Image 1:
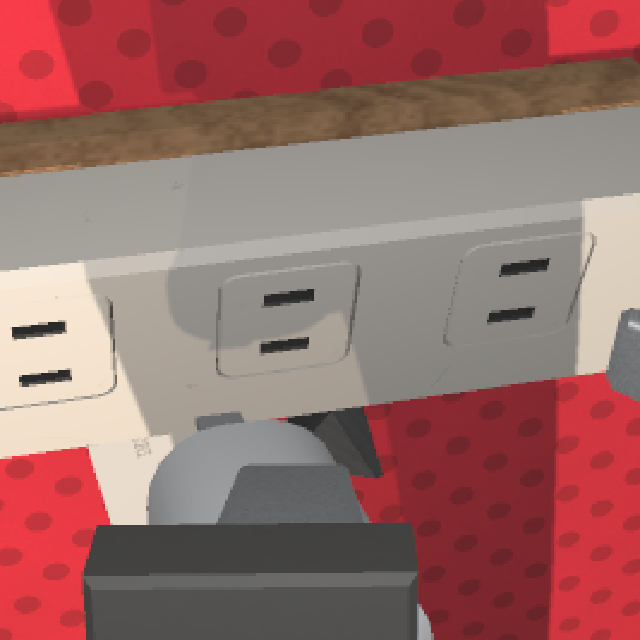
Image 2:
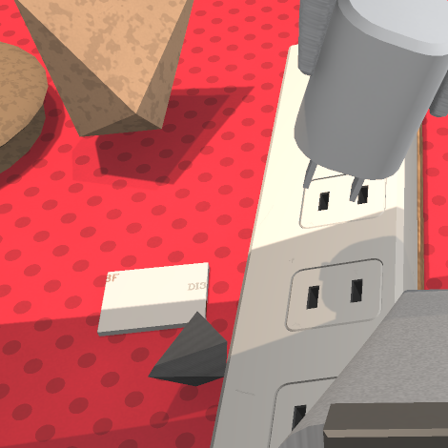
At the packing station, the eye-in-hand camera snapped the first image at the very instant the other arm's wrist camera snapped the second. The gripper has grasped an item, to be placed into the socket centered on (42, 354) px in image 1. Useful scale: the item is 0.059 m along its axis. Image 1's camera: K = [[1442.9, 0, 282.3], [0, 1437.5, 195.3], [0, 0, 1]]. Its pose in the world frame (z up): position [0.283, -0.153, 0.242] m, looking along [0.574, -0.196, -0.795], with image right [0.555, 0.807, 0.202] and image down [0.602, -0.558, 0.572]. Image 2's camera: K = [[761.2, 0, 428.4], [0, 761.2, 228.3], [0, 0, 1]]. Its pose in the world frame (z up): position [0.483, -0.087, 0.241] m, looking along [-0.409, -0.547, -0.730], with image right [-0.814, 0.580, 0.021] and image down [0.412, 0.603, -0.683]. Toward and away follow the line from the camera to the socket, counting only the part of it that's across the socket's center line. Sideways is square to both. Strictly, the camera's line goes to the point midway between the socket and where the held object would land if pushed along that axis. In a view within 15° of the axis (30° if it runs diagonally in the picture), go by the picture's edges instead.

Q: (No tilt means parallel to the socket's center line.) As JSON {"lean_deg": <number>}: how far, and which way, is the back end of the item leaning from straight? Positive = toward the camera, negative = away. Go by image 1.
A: {"lean_deg": 33}

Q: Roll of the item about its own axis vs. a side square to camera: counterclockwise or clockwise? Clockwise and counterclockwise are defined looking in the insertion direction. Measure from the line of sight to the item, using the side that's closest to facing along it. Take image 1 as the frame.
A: clockwise

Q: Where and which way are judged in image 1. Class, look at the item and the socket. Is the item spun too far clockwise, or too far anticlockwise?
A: clockwise

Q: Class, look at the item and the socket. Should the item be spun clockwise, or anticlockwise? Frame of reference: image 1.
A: anticlockwise

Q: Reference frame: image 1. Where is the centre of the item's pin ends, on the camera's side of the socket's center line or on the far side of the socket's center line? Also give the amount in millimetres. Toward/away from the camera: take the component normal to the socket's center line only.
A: camera's side, 4 mm

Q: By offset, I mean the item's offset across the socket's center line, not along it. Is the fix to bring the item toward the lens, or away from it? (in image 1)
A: Away from the lens, 4 mm.
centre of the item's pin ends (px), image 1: (219, 459)
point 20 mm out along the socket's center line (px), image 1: (54, 467)
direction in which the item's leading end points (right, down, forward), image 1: [-0.22, -0.26, 0.94]
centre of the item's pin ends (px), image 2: (329, 187)
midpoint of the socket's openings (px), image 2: (343, 197)
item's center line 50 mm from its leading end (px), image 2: (390, 38)
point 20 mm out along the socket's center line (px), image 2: (323, 150)
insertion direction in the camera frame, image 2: [0.21, 0.67, 0.72]
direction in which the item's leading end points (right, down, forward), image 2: [-0.36, 0.62, 0.70]
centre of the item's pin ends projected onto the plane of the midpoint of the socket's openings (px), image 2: (356, 250)
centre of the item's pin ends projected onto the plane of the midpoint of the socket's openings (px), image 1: (190, 313)
